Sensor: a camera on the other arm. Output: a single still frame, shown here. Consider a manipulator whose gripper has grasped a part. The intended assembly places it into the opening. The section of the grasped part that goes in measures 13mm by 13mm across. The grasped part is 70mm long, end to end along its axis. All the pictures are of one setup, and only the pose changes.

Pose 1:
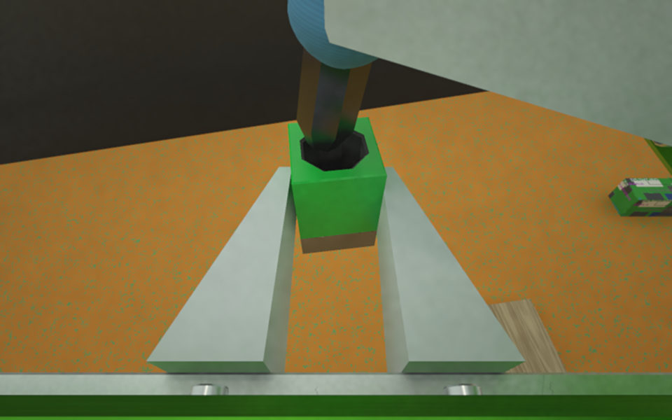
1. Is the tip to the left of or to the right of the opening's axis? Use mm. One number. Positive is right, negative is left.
-2.7
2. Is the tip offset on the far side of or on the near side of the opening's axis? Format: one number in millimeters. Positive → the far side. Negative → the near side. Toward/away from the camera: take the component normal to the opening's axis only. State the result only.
0.8

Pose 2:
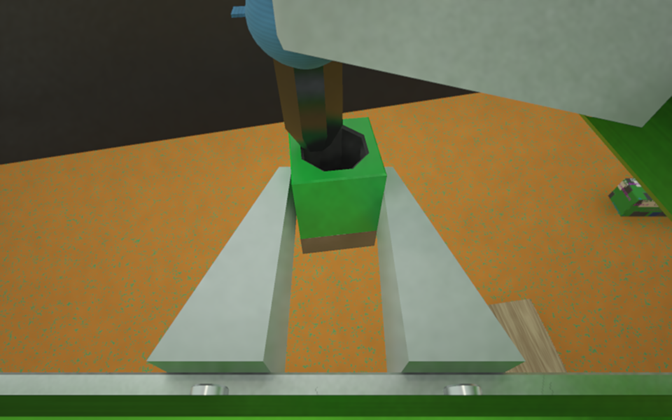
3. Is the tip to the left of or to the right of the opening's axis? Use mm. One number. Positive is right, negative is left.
-4.4
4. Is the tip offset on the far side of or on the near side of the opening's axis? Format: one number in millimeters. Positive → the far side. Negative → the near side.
1.4

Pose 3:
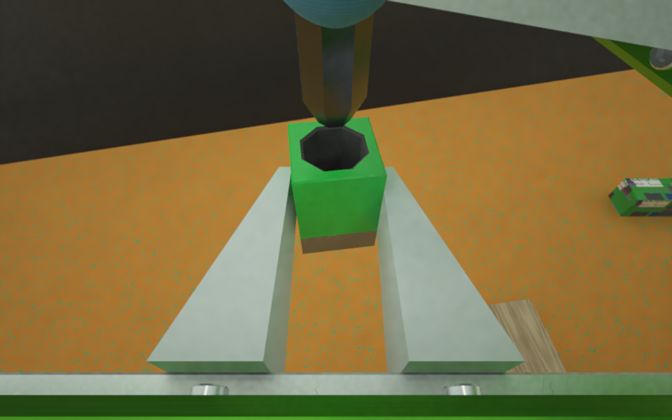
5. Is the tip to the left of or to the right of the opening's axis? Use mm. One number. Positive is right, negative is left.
0.0
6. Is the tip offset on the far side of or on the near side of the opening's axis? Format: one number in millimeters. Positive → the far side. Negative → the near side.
0.0

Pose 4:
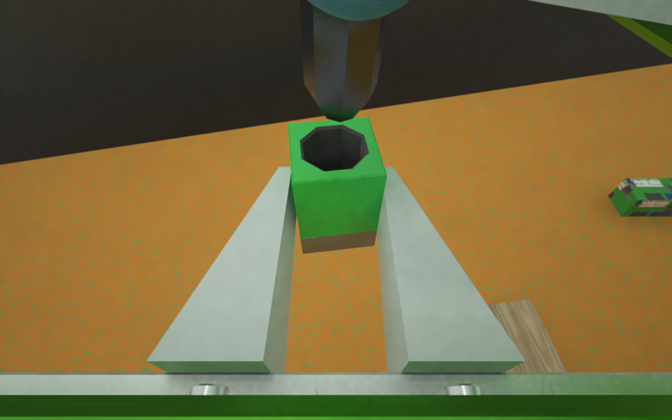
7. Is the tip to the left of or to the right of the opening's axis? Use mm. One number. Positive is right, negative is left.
1.2
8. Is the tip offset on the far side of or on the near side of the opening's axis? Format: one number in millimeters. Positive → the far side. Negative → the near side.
-2.3

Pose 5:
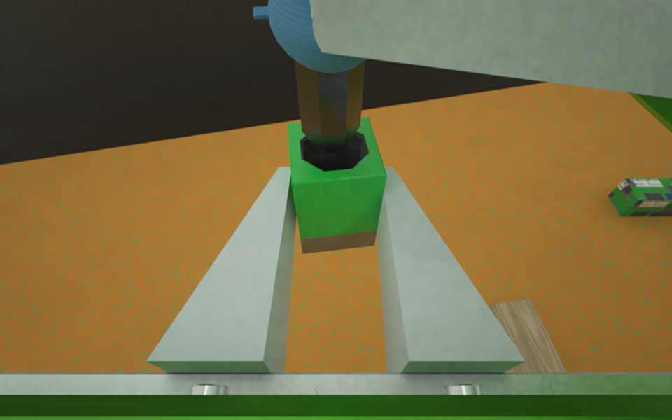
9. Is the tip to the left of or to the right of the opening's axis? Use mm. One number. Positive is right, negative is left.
-0.9
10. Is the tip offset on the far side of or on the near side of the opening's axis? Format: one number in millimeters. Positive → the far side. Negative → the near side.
0.0
